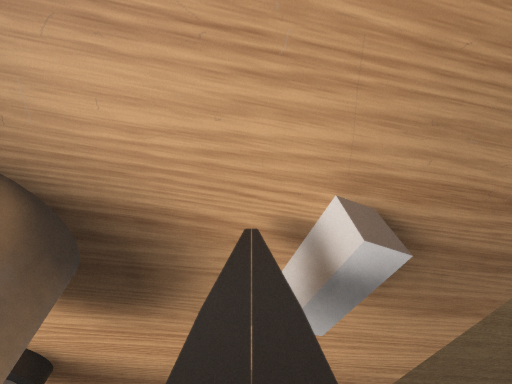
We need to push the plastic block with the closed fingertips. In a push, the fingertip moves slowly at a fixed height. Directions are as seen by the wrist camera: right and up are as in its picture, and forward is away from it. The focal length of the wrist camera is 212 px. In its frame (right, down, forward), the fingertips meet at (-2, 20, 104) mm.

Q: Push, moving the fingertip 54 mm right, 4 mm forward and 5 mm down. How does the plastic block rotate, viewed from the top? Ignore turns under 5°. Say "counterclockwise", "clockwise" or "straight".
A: clockwise

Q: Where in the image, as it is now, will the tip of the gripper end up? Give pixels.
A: (357, 240)

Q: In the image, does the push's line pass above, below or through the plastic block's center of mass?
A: Above it
